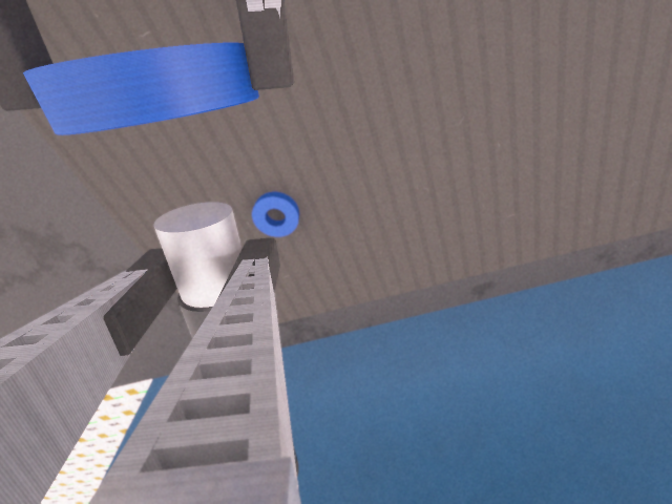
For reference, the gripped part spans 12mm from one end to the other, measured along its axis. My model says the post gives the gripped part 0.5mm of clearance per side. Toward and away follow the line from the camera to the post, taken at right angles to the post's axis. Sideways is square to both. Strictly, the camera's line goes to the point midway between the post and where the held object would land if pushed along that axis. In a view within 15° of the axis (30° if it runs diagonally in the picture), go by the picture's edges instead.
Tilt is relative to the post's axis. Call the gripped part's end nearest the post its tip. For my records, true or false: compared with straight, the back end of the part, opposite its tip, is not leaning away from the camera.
False

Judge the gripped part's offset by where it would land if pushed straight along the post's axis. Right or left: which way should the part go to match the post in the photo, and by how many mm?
Left, 0.9 mm

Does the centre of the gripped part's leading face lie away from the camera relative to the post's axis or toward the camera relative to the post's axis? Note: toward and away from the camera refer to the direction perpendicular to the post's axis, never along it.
Away

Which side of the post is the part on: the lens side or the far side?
the far side

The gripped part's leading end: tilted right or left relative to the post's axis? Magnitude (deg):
Right, 3 degrees

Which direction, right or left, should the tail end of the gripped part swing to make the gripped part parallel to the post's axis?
Right
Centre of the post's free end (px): (194,215)
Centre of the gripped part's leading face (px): (166,113)
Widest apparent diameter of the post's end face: 80 px
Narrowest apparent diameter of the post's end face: 26 px
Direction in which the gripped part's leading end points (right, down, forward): [0.14, 0.86, 0.48]
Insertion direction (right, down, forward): [0.07, 0.87, 0.49]
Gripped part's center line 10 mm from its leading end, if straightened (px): (152,68)
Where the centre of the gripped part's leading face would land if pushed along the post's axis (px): (195,207)
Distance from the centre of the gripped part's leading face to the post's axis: 6.5 mm
